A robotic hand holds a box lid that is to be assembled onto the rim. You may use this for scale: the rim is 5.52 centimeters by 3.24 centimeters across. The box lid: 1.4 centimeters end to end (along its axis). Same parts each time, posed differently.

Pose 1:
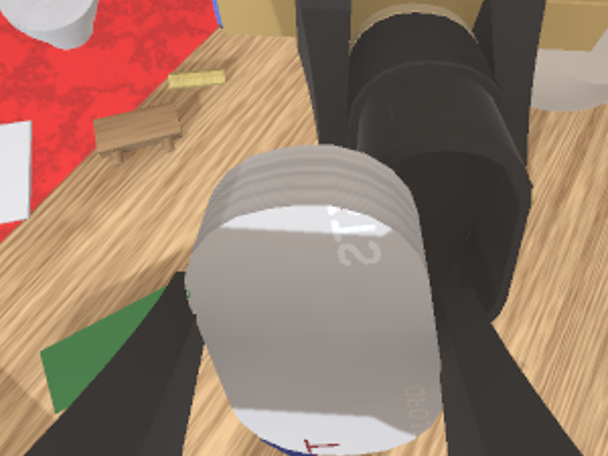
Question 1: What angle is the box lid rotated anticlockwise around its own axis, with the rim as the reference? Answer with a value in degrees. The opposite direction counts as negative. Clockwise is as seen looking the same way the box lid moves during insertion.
12
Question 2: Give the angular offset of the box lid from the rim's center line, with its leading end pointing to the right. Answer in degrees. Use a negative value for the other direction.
0
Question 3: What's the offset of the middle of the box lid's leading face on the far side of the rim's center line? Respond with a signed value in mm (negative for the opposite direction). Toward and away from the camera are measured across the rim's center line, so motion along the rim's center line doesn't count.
-3.1
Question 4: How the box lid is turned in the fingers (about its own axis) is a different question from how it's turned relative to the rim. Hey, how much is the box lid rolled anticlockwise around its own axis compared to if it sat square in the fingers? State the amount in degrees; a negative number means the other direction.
12

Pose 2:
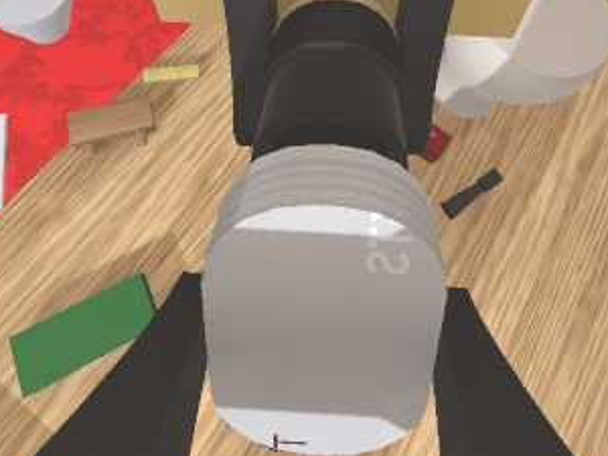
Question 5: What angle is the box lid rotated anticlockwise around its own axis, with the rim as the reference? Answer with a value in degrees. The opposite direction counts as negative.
0
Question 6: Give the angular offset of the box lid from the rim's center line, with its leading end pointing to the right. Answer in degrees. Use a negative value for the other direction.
0
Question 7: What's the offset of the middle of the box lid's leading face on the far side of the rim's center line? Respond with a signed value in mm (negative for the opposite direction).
0.0
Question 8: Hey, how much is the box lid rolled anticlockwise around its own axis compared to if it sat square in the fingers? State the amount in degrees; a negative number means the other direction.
0

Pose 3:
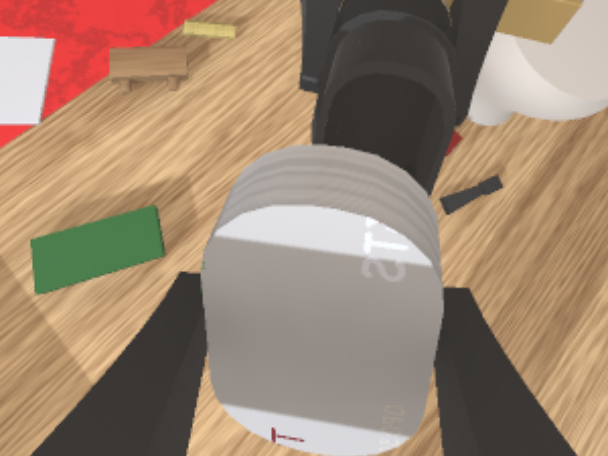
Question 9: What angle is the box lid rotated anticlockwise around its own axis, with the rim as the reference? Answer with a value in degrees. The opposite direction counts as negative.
9
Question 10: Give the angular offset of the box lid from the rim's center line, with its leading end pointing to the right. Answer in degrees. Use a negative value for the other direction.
0
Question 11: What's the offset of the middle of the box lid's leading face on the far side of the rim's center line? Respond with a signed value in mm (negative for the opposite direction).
-0.7
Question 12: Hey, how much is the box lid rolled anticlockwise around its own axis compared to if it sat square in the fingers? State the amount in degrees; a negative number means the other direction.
0

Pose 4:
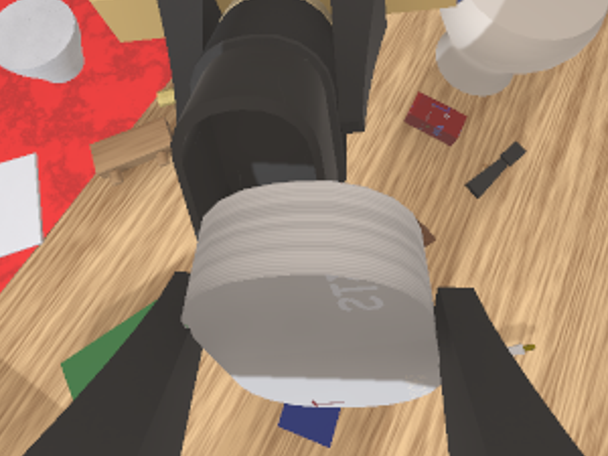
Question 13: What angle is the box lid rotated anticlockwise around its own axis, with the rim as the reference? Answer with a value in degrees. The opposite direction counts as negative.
4
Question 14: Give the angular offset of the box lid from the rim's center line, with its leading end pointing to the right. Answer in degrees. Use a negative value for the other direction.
-3
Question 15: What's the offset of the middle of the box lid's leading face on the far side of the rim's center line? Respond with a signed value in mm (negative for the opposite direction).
-3.9
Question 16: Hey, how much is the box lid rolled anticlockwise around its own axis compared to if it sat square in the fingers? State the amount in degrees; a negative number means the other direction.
13

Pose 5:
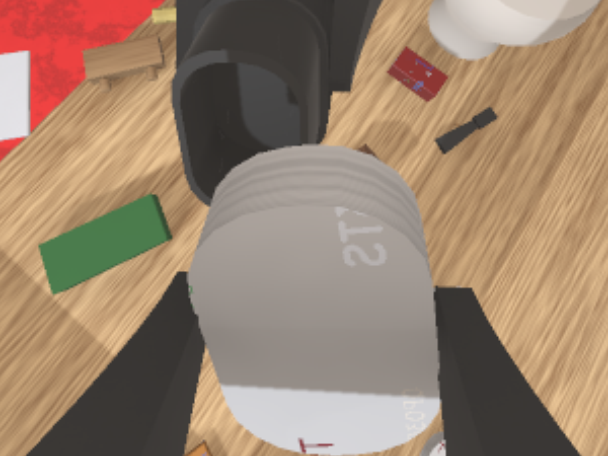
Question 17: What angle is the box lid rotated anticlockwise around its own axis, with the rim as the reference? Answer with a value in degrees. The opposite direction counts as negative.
9
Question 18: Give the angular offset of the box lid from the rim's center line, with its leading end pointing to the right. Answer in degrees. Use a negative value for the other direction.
-2
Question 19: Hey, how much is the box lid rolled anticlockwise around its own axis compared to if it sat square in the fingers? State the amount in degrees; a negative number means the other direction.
10

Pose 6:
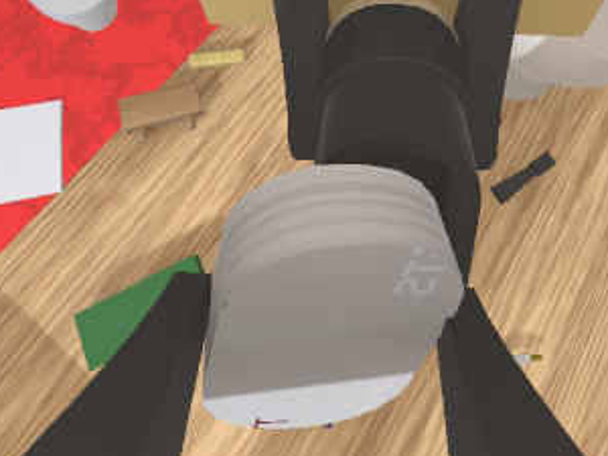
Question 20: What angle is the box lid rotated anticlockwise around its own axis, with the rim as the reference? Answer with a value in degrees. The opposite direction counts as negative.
-13
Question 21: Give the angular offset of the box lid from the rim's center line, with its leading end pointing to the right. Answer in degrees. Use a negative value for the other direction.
-13
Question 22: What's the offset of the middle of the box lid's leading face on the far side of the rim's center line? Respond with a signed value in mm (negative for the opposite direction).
-1.9
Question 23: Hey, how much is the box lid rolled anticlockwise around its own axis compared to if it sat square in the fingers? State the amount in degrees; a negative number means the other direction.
-11

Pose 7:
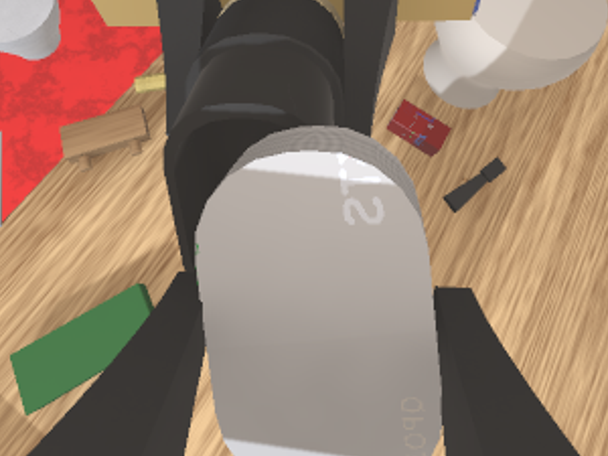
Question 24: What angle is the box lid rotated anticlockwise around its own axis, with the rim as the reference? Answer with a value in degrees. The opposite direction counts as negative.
5
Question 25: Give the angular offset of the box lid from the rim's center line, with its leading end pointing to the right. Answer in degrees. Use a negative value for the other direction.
5
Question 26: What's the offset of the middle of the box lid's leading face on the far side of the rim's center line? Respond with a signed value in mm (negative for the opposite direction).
3.5
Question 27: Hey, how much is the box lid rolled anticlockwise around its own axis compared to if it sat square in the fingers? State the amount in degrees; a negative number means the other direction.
9

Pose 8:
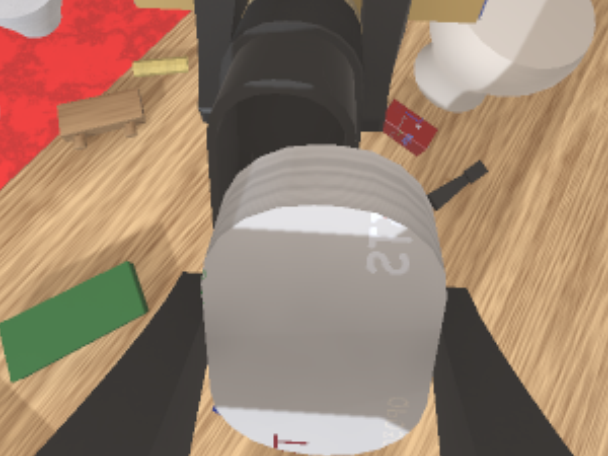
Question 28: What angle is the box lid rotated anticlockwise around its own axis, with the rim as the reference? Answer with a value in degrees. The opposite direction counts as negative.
0
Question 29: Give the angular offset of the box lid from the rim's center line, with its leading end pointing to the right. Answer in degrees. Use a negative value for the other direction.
0
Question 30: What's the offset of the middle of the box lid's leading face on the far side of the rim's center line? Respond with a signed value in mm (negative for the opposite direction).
0.9
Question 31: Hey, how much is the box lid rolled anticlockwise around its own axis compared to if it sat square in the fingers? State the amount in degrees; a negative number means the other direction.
0
